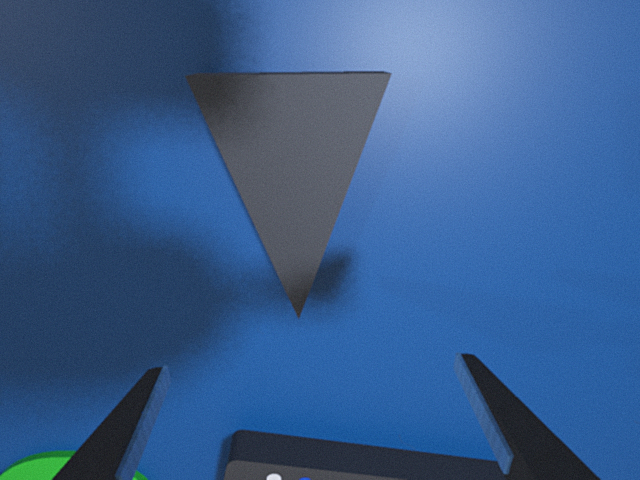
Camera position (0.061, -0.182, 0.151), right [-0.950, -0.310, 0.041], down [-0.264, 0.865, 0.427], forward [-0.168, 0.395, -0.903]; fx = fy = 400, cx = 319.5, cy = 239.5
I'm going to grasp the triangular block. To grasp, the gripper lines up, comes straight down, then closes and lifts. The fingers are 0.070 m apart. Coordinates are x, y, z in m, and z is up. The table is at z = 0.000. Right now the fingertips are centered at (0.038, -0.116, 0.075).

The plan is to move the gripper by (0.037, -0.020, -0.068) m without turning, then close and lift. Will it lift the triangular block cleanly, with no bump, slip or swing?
No.

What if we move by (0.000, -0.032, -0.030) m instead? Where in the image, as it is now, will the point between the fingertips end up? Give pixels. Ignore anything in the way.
(345, 207)

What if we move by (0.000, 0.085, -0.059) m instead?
(254, 411)

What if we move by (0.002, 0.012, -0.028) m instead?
(293, 331)

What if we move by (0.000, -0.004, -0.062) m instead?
(312, 243)

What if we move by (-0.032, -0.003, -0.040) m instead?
(402, 296)

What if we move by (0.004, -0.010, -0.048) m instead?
(307, 242)

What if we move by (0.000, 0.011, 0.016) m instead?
(299, 454)
